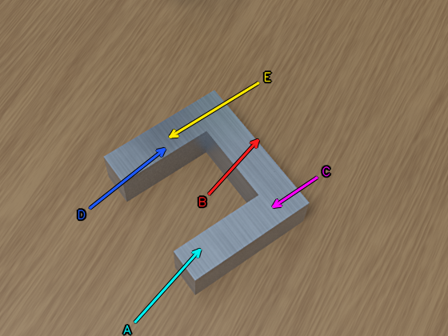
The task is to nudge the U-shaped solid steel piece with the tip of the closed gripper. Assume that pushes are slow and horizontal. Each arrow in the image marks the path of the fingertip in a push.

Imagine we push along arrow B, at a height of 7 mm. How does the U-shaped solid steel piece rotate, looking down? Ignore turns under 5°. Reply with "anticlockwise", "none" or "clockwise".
none
